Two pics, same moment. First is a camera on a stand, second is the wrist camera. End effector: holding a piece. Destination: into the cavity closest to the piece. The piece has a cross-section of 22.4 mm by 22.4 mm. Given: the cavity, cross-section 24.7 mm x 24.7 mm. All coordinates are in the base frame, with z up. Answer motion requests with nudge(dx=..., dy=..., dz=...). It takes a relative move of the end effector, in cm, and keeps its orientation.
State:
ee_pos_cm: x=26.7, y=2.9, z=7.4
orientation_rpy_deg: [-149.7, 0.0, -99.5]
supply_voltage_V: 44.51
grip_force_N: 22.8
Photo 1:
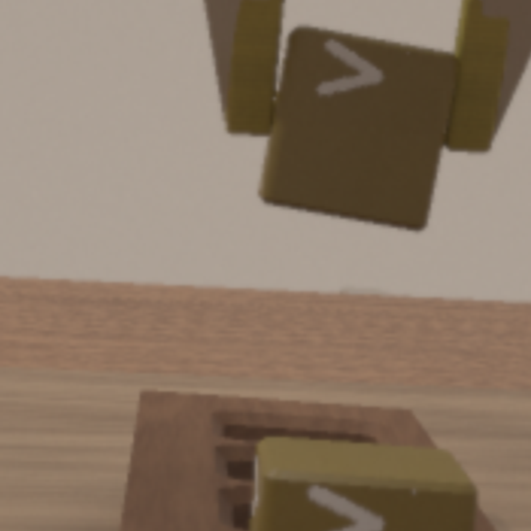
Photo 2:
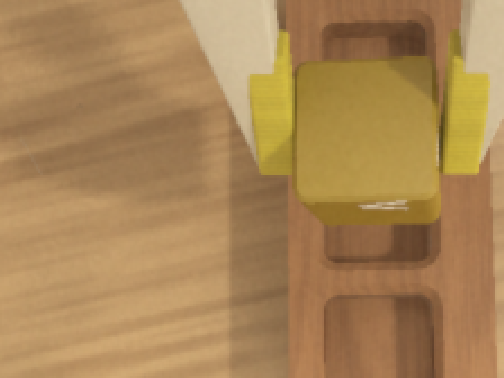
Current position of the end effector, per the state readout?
x=26.7, y=2.9, z=7.4
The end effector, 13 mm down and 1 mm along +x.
nudge(dx=0.1, dy=0.0, dz=-1.3)
